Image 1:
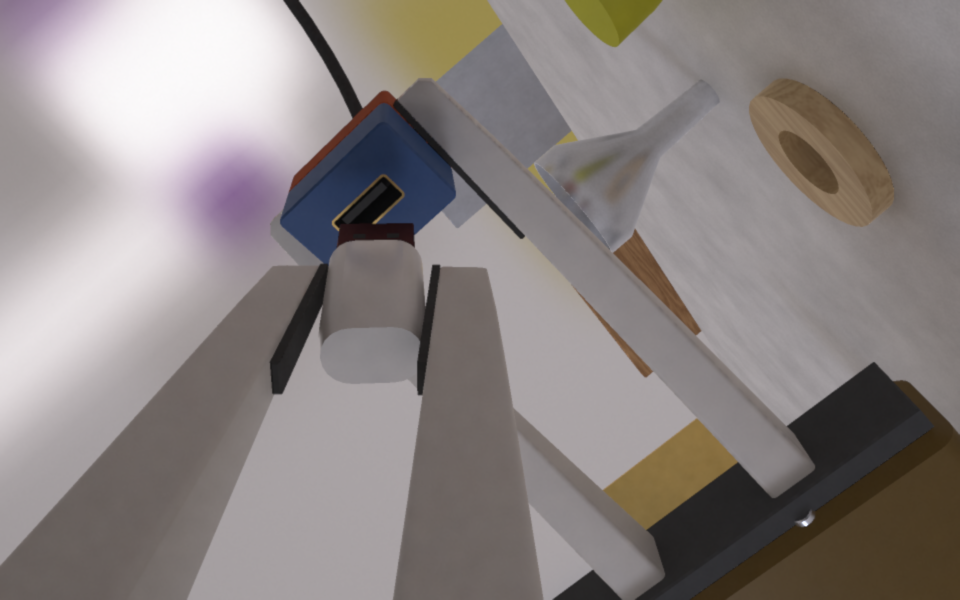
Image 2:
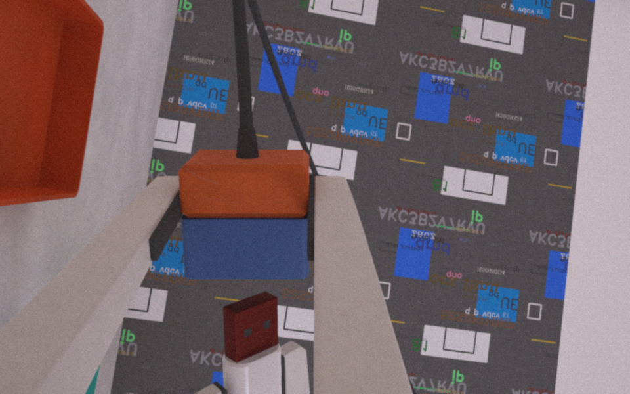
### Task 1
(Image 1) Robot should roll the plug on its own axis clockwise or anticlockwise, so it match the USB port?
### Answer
anticlockwise
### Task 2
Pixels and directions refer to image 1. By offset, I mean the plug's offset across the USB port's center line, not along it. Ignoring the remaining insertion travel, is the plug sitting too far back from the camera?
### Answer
Yes.
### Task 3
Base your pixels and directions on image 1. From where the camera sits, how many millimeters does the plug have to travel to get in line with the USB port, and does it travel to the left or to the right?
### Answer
1.8 mm, to the left
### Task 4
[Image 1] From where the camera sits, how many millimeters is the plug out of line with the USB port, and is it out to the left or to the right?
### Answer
1.8 mm, to the right
